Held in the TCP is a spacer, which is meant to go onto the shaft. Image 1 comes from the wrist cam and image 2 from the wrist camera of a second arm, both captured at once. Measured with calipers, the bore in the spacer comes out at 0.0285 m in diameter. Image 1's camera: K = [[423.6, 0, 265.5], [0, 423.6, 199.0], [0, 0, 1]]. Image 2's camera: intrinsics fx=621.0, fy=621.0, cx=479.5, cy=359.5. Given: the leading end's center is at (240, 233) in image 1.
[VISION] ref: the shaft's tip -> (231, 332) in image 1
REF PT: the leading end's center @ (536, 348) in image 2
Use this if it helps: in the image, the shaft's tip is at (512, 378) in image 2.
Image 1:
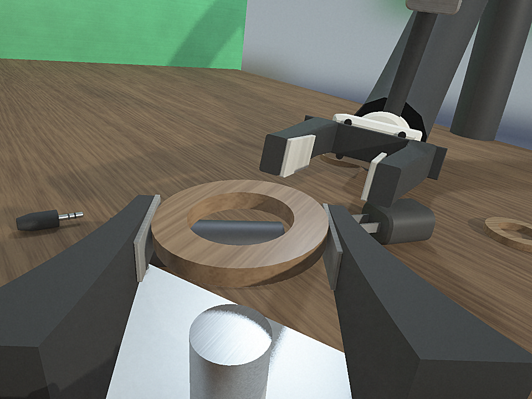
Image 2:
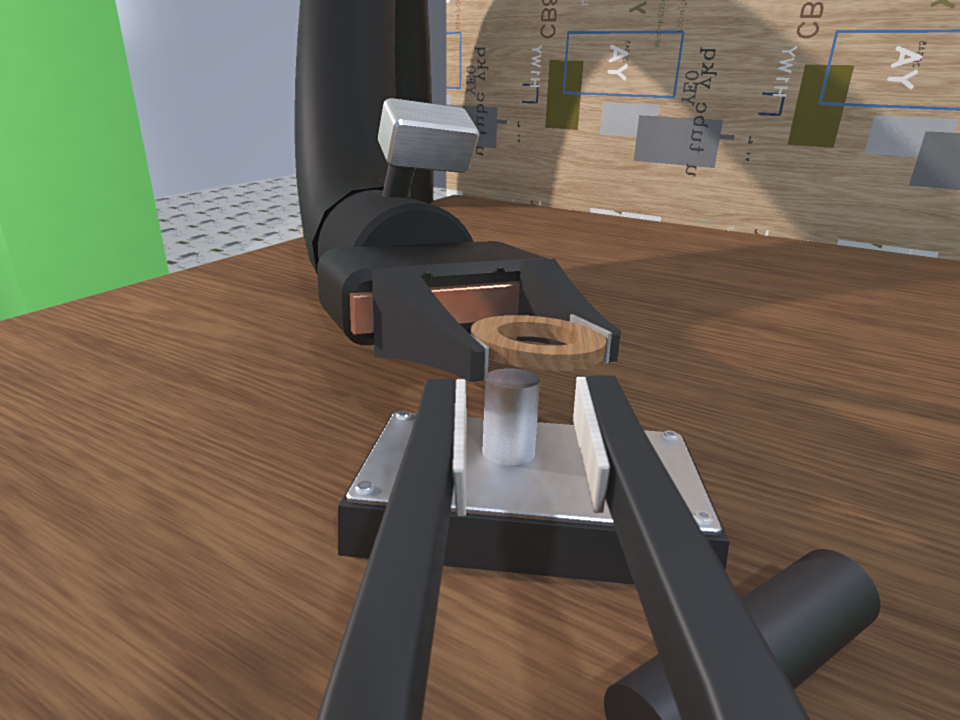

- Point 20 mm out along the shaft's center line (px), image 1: (234, 267)
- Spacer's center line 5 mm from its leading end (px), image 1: (240, 217)
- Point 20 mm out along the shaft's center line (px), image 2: (515, 328)
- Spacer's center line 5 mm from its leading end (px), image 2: (538, 334)
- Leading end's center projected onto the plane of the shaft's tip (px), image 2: (533, 396)
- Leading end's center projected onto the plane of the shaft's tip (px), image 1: (238, 286)
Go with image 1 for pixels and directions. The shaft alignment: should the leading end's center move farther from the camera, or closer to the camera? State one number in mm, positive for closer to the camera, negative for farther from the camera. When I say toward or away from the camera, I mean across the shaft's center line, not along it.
18
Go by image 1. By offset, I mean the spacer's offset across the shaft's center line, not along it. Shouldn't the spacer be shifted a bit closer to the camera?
Yes
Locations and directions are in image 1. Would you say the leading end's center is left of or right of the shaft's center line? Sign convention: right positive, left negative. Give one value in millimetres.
1
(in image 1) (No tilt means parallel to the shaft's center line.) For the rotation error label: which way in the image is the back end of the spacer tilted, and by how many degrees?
Left, 3°
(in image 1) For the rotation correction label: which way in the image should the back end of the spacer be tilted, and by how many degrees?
Right, 3°
